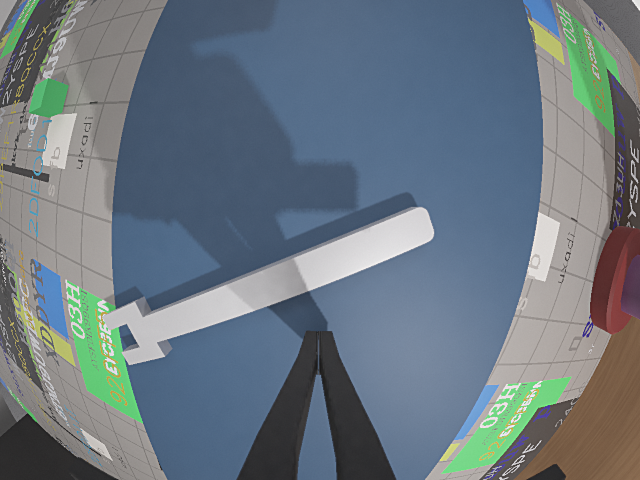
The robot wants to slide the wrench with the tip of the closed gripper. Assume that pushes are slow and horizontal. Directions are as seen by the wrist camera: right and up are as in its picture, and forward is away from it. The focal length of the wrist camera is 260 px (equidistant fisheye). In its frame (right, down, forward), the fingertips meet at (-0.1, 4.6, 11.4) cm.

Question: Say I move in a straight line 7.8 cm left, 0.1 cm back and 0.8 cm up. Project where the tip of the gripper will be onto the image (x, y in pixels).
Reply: (165, 314)

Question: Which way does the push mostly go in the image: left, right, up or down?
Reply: left

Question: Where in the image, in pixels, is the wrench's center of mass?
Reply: (221, 302)

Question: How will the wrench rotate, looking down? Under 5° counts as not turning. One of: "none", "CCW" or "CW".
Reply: CW
